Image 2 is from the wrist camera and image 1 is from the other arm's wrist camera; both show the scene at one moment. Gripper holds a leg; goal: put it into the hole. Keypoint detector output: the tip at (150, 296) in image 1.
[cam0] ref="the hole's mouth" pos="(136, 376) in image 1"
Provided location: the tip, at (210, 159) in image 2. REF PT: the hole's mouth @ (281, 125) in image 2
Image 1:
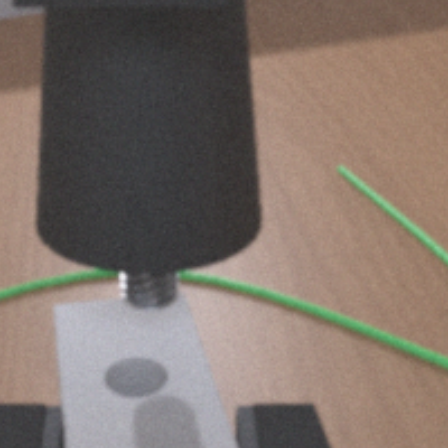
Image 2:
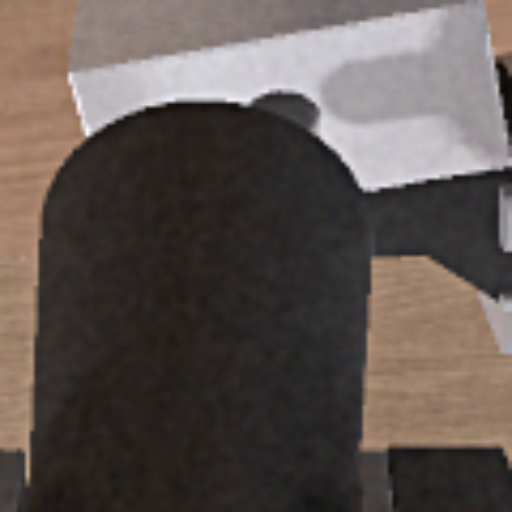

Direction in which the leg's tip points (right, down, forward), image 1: [0.02, 0.95, 0.30]
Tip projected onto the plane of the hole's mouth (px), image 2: (210, 112)
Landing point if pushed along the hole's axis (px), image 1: (151, 345)

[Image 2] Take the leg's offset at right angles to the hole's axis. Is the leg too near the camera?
Yes

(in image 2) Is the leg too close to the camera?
Yes.
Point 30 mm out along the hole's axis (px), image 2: (291, 335)

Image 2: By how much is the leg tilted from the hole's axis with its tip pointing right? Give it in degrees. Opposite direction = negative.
1
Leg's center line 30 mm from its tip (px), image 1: (146, 87)
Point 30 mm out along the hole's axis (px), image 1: (129, 168)

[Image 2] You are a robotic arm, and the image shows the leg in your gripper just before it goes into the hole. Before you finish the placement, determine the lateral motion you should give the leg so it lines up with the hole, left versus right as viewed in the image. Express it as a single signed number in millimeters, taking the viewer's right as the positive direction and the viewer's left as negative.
+7 mm

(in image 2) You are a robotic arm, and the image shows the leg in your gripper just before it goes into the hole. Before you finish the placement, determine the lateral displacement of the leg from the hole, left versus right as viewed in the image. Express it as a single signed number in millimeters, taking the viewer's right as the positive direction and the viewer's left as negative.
-7 mm
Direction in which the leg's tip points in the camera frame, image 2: [0.02, -0.42, 0.91]
